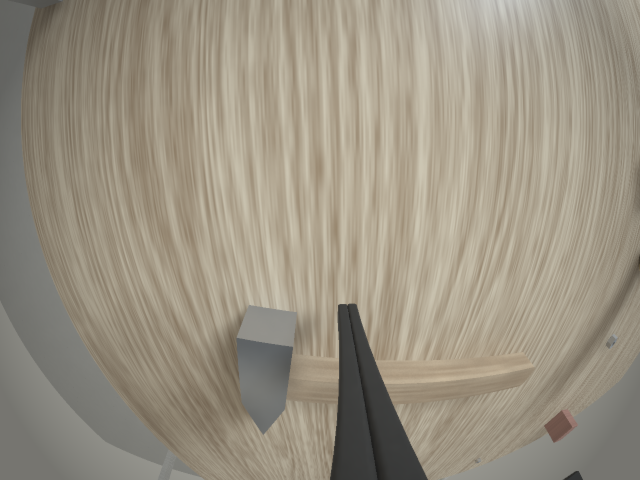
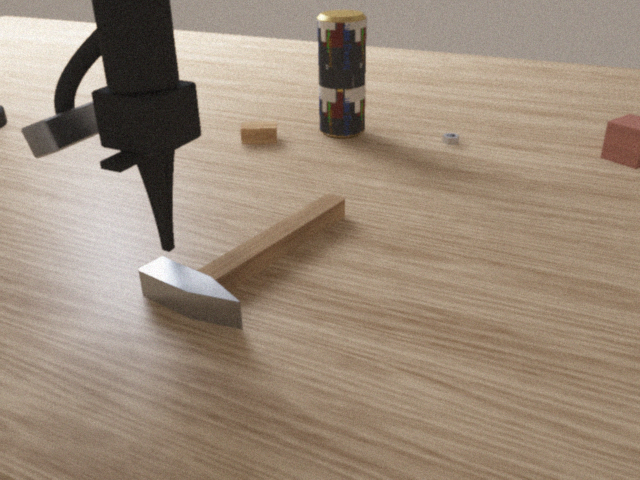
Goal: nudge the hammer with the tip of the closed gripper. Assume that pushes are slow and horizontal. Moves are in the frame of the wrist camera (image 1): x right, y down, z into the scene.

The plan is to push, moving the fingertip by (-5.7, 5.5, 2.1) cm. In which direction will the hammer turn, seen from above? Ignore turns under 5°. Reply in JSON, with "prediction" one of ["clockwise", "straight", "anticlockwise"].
{"prediction": "anticlockwise"}

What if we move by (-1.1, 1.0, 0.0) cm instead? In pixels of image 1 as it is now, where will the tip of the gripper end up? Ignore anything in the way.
(316, 334)
